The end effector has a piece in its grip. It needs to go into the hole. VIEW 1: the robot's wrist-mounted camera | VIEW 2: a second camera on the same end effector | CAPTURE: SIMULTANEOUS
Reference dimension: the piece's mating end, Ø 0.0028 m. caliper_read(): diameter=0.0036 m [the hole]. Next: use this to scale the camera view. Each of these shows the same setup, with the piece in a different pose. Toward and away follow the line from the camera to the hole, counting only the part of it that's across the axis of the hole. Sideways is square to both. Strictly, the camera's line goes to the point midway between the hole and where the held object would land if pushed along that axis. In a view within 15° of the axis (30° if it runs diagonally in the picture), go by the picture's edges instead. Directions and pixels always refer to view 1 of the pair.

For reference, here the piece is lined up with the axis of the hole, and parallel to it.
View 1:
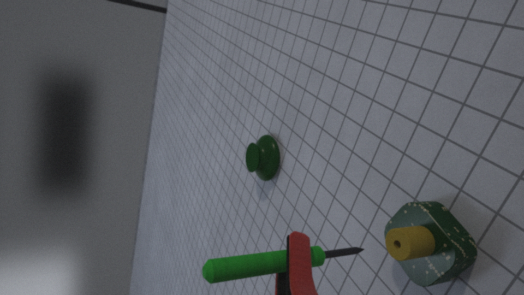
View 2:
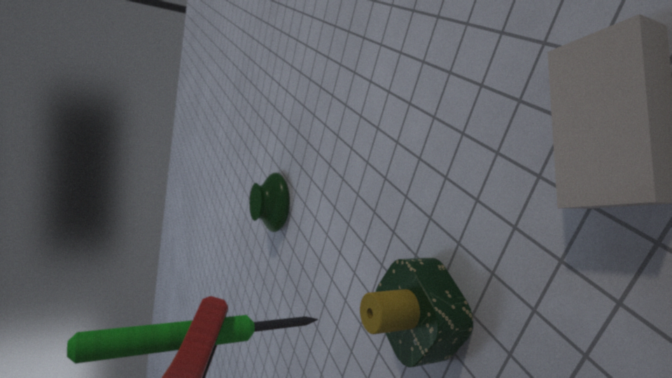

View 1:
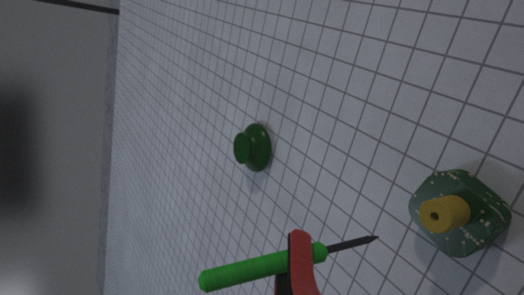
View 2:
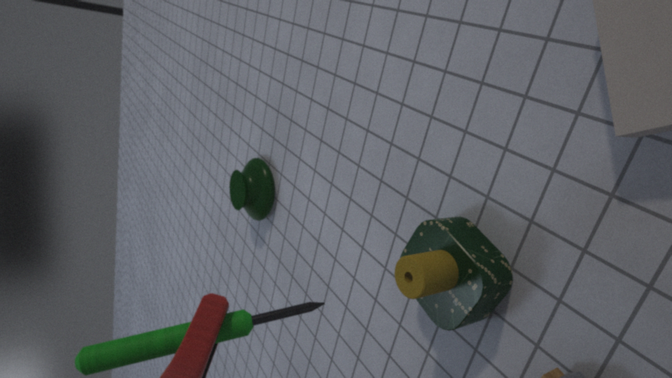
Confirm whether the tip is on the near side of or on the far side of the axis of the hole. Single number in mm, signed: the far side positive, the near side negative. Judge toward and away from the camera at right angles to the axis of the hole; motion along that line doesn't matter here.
7.6
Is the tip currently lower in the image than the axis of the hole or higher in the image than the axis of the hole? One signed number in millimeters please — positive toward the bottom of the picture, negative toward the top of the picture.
1.1
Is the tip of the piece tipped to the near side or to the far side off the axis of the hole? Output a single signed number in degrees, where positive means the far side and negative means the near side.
-26
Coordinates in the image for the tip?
[378, 236]
